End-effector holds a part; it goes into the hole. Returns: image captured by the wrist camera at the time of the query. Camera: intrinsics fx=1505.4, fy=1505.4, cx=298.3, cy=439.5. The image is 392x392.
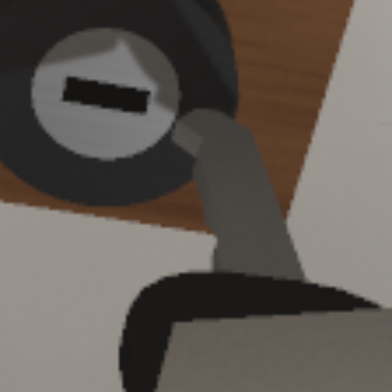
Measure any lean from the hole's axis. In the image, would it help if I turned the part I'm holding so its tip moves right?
Yes
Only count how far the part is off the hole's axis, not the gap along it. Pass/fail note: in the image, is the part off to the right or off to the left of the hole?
Off to the right
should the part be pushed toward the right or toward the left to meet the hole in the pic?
toward the left
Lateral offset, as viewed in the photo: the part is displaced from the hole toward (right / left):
Right
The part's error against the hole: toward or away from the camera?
Away
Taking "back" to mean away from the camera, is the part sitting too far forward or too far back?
too far back
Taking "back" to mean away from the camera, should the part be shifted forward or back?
forward
